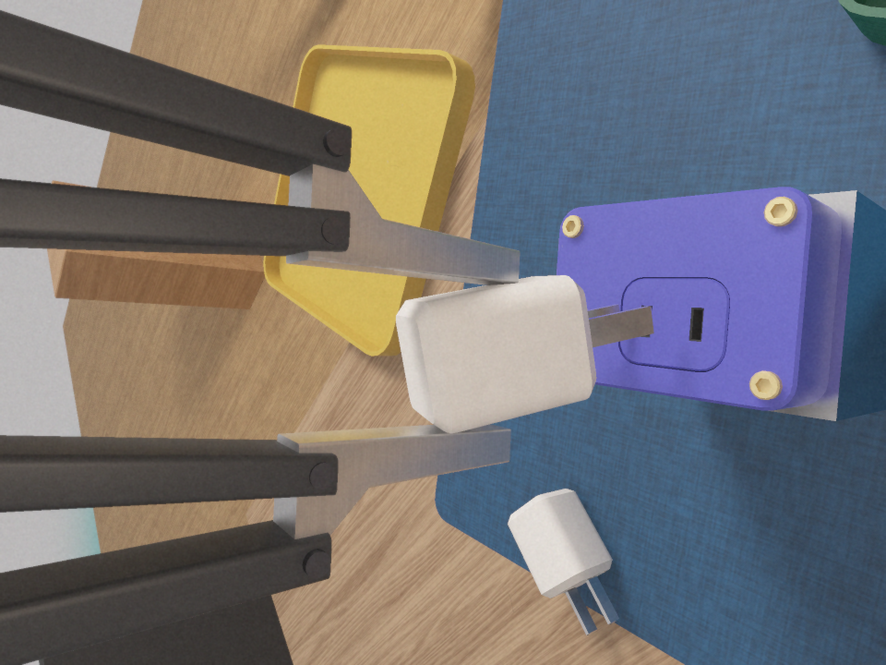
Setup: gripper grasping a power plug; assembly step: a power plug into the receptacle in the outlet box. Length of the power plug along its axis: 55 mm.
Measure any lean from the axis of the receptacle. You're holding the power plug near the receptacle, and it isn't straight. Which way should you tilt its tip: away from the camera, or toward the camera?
away

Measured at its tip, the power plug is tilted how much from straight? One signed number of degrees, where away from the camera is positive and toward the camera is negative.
-25.2°

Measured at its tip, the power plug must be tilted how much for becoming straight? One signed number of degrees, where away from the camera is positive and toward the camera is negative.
+25.2°

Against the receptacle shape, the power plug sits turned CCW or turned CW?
CCW

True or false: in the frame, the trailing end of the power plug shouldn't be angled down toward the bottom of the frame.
True

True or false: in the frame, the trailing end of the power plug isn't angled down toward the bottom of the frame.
False

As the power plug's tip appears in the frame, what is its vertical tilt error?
Tip tilted up

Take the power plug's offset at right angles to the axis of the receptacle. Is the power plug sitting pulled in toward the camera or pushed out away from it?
Pushed out away from the camera, 6 mm.
